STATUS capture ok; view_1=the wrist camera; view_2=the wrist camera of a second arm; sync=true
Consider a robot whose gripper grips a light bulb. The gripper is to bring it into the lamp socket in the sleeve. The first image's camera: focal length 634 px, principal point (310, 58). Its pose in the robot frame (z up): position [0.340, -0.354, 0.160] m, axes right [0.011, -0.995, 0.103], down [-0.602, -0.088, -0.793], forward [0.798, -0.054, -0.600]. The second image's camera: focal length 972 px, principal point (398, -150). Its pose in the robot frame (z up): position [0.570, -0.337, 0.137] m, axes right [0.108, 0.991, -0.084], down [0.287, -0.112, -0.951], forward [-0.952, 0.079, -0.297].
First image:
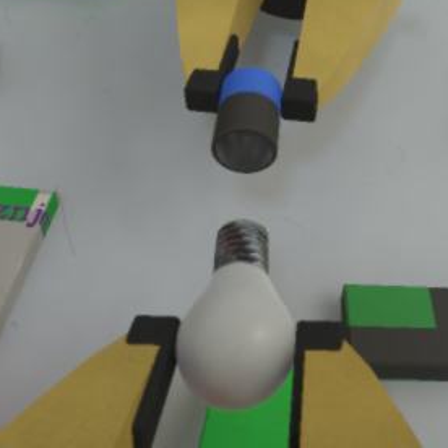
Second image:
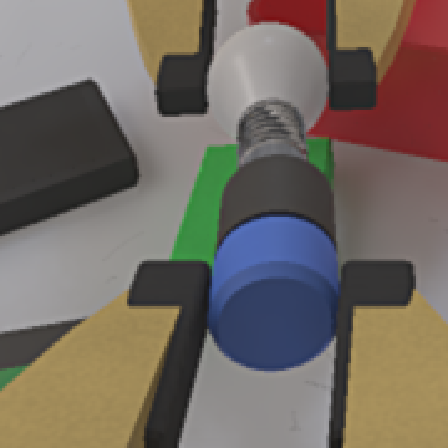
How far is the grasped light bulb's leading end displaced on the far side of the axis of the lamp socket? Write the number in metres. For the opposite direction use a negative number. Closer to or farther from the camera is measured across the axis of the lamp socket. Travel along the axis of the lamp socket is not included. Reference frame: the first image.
0.0072

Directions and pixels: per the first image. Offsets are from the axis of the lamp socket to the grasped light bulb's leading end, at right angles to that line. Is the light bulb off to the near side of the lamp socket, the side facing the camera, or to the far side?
far

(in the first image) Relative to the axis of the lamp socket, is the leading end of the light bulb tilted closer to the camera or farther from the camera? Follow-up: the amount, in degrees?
3 degrees farther

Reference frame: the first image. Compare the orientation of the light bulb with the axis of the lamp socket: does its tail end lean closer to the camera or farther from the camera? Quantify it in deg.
3 degrees closer

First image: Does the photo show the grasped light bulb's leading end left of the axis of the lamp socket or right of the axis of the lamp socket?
right

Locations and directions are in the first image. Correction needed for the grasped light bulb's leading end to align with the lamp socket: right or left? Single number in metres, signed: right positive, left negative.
-0.0020

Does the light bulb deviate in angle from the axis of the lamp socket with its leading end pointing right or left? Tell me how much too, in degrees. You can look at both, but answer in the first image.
3 degrees left

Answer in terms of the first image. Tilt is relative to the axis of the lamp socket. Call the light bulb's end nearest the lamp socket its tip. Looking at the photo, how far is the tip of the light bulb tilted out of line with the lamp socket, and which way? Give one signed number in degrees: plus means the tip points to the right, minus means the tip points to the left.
-3°

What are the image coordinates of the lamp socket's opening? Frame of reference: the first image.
(244, 151)

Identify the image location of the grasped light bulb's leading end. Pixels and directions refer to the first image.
(242, 235)

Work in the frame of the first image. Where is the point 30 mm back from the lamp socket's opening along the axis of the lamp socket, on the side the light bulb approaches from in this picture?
(230, 258)

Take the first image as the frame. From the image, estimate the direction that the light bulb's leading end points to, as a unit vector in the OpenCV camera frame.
[-0.04, -0.57, 0.82]

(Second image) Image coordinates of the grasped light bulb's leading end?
(273, 170)

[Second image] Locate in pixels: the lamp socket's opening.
(277, 201)

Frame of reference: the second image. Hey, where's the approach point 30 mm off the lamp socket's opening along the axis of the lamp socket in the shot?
(279, 95)

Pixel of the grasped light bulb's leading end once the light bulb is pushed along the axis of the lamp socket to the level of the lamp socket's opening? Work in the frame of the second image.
(271, 246)

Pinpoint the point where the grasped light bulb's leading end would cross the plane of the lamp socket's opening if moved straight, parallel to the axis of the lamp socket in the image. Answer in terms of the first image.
(249, 172)

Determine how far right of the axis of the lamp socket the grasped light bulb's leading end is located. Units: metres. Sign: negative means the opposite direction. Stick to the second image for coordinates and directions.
-0.0007

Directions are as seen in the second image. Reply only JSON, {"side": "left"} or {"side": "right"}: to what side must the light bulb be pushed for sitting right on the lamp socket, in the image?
{"side": "right"}

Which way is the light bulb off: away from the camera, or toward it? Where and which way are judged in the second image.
away

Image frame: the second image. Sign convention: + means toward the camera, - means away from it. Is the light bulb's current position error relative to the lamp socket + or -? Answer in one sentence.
The error is -.
